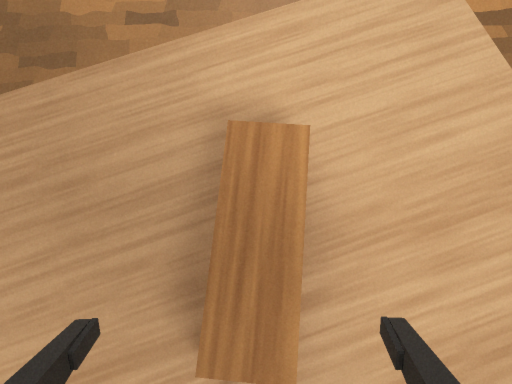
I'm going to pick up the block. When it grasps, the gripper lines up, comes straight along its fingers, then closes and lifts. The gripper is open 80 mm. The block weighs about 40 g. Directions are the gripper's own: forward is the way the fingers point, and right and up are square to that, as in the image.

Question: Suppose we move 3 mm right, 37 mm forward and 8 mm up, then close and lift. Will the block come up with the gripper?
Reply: Yes.

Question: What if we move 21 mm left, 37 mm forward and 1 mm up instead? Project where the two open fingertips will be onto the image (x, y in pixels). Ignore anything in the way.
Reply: [84, 264] and [297, 262]
